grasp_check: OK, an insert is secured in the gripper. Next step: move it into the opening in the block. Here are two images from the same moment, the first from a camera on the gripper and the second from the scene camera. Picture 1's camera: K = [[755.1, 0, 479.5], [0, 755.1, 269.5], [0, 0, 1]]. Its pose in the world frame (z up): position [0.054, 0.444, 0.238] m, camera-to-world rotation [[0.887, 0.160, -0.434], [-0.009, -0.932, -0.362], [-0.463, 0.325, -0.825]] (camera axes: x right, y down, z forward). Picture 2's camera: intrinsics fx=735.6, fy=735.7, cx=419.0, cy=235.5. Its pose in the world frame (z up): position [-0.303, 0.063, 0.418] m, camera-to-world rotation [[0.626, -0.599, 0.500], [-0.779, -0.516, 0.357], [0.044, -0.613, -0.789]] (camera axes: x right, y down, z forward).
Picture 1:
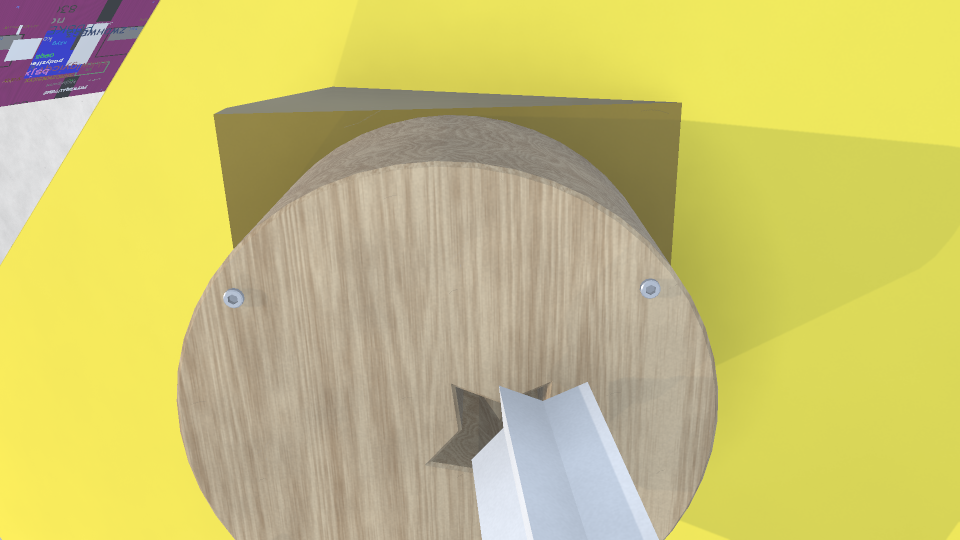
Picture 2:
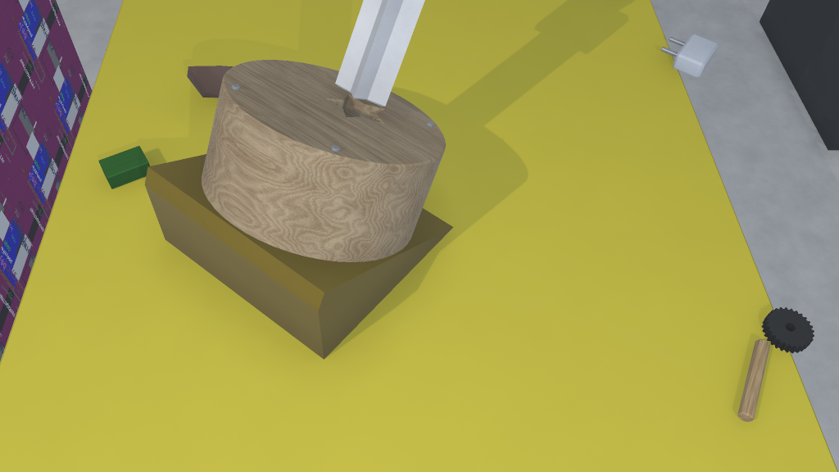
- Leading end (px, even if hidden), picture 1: (541, 434)
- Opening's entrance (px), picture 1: (502, 441)
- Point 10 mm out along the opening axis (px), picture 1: (503, 462)
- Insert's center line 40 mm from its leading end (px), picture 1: (569, 531)
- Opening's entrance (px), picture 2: (357, 108)
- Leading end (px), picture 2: (362, 95)
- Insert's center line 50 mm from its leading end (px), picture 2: (387, 26)
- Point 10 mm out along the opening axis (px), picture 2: (362, 94)
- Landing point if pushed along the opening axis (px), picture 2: (360, 102)
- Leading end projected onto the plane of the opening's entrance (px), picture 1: (539, 422)
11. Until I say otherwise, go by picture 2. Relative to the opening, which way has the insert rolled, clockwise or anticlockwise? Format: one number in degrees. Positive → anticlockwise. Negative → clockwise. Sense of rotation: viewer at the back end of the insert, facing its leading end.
-1
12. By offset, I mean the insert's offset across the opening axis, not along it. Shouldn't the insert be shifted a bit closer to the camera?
Yes
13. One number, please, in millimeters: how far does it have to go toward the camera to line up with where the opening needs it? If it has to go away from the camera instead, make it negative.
+12.1 mm
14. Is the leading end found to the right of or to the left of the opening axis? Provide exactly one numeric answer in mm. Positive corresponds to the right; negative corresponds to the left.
0.4
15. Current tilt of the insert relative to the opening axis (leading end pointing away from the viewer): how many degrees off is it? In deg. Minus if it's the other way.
-4
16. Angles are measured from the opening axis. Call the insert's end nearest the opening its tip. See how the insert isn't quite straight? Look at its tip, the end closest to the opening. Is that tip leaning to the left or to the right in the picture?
Left
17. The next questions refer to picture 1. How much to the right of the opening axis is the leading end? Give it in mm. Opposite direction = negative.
10.9
